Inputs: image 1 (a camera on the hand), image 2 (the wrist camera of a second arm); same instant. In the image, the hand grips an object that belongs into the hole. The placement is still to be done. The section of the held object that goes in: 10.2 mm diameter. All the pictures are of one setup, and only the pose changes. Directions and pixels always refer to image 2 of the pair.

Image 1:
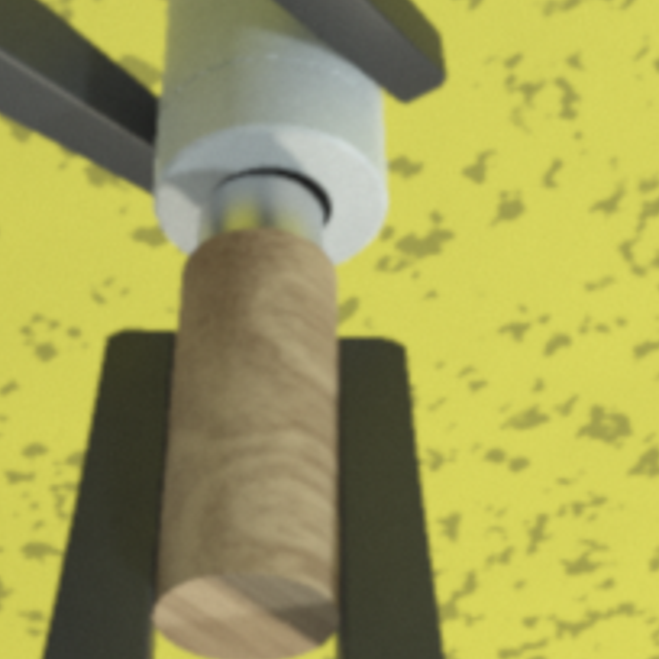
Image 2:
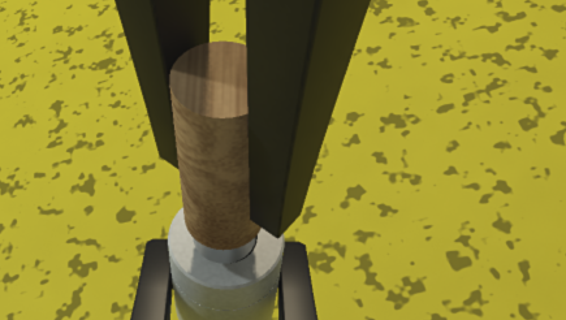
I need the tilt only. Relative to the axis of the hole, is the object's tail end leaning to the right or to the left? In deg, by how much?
left, 1 degree
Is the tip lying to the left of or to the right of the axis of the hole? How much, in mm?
left, 0.3 mm
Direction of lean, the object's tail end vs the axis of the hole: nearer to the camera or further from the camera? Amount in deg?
nearer, 2 degrees
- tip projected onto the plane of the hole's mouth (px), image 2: (224, 244)
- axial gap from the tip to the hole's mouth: 2.1 mm

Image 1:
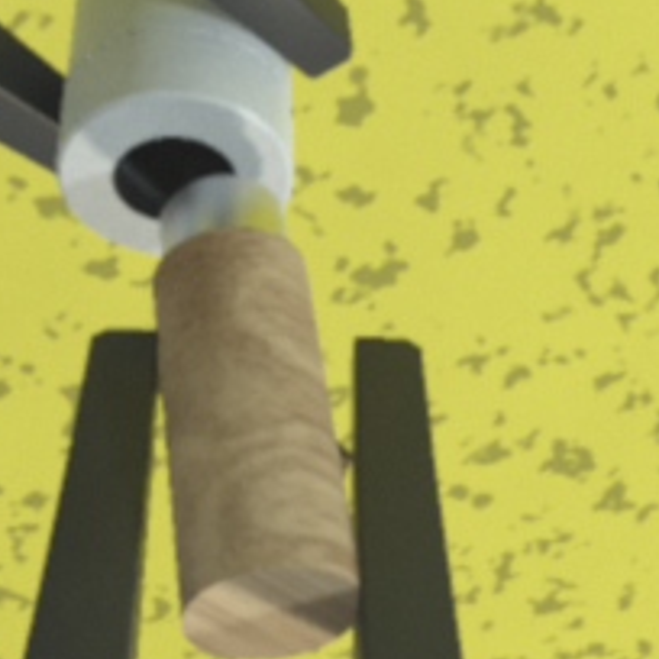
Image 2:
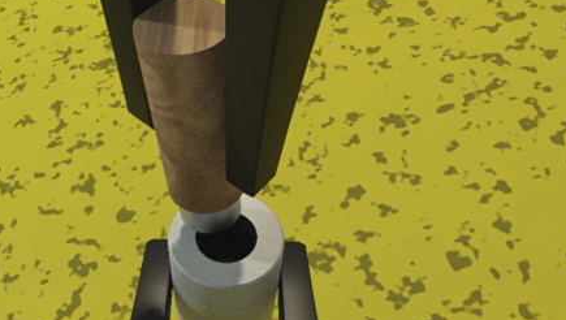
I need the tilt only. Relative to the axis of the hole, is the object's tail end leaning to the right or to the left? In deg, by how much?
left, 5 degrees
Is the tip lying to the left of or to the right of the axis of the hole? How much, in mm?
left, 2.6 mm
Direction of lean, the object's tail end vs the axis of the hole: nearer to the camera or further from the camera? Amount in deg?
further, 4 degrees
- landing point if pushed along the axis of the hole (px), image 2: (210, 221)
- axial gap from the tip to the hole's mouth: 3.5 mm

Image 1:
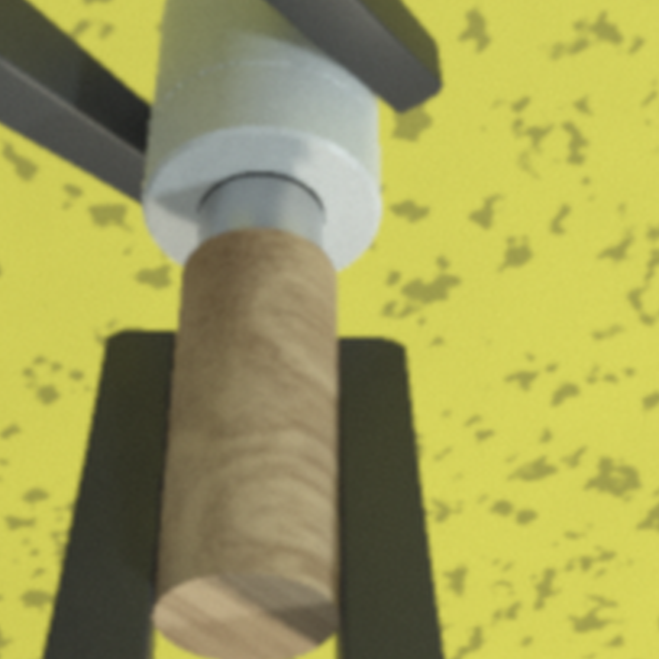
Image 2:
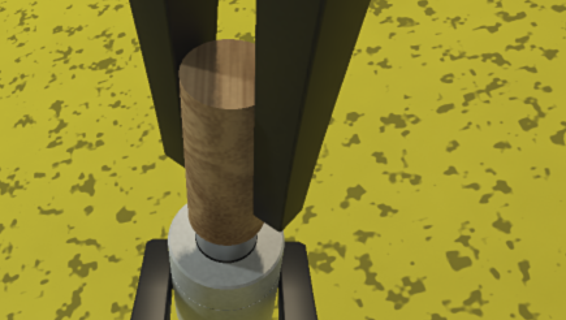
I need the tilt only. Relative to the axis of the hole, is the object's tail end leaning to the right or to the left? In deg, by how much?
0 degrees
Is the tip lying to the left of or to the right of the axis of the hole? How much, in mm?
0.0 mm
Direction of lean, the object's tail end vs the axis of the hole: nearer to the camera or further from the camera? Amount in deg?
0 degrees
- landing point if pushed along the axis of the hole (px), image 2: (226, 236)
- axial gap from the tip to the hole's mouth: 0.1 mm
